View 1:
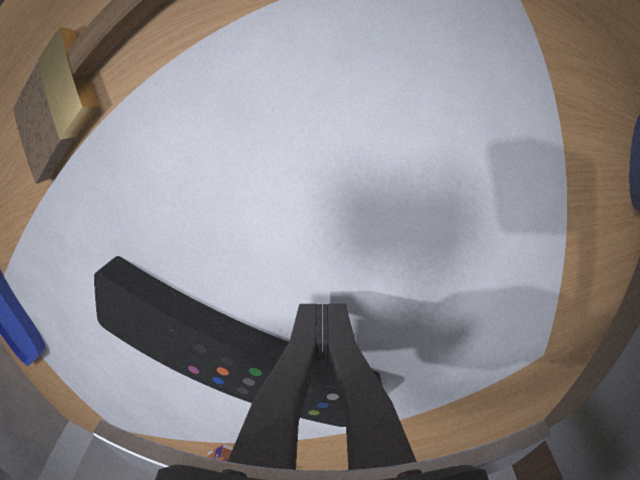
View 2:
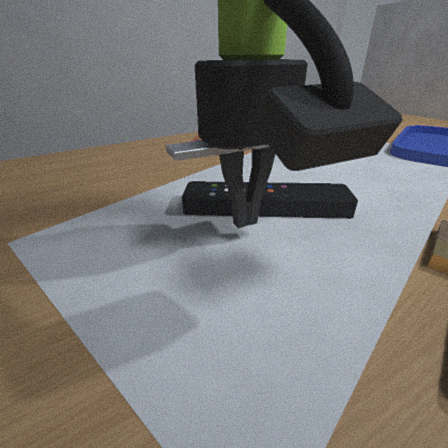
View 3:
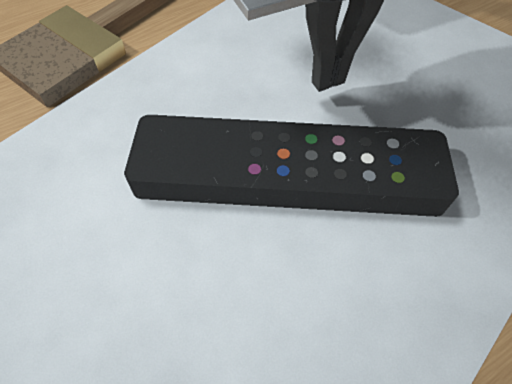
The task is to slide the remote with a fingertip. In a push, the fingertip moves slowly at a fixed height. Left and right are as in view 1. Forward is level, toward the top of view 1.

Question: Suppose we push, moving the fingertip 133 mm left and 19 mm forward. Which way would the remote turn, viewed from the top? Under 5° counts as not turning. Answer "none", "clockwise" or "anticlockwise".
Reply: none

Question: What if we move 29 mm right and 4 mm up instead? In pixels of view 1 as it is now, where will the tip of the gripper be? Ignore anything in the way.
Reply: (388, 317)
